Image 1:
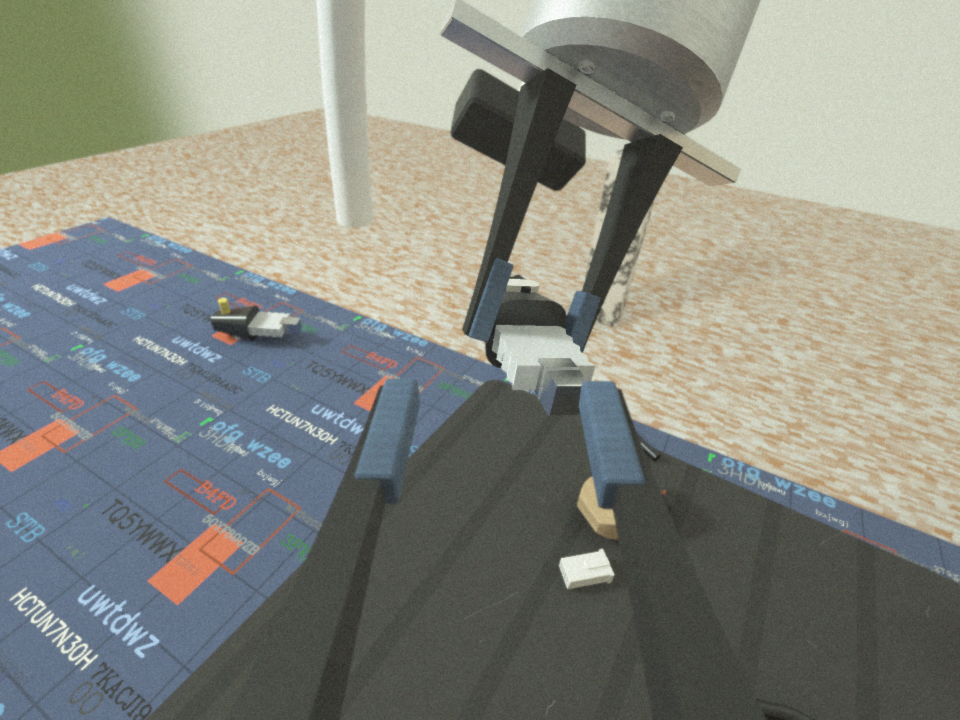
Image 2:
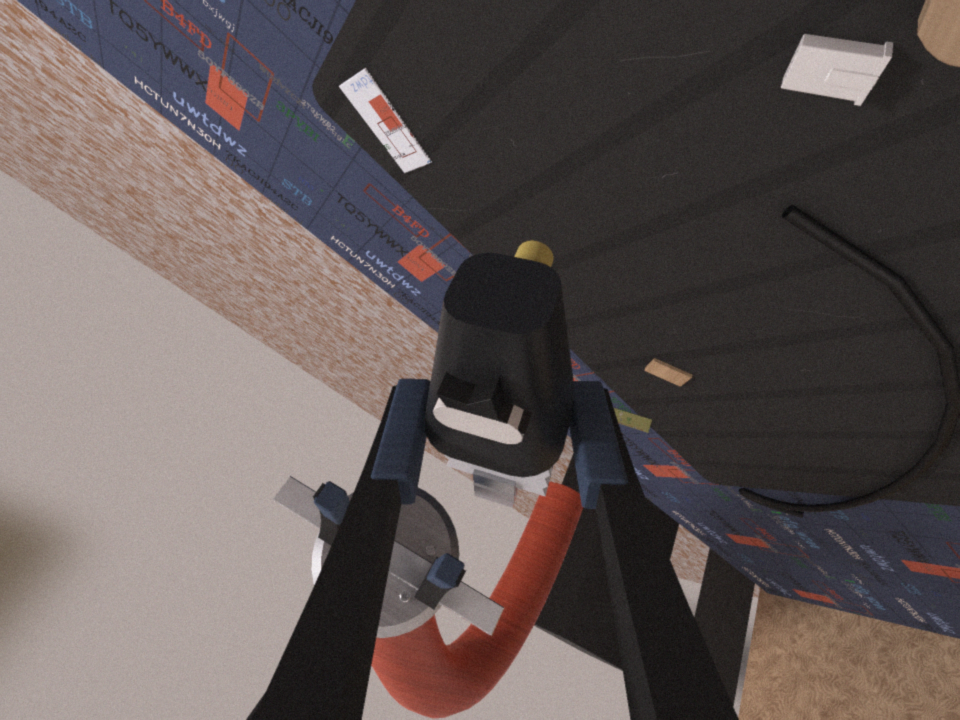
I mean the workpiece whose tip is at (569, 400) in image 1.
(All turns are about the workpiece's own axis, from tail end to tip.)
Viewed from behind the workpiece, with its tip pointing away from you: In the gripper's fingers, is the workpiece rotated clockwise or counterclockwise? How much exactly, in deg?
17 deg clockwise

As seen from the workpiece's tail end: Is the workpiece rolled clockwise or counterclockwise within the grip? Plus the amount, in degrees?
17 deg clockwise

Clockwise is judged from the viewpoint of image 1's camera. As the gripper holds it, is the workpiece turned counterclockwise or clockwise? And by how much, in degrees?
17 deg counterclockwise

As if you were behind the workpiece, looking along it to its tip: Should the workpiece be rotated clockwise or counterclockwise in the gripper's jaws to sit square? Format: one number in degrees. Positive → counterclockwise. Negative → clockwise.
17
